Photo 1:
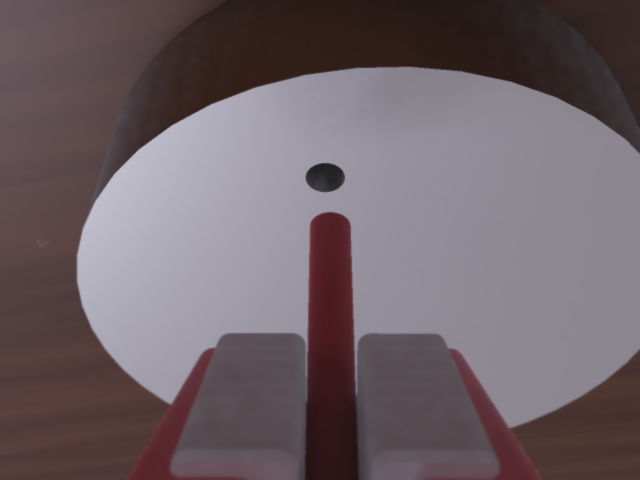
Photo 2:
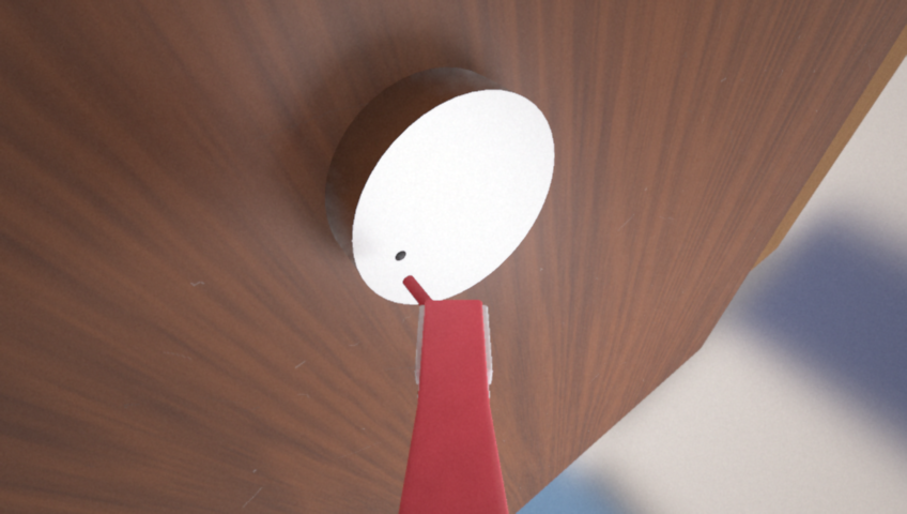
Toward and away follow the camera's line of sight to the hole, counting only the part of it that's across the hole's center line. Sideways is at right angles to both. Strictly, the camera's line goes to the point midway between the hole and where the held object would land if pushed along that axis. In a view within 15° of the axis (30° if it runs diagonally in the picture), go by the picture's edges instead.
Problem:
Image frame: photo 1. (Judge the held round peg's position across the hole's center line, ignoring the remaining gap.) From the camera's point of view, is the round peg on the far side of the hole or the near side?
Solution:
The near side
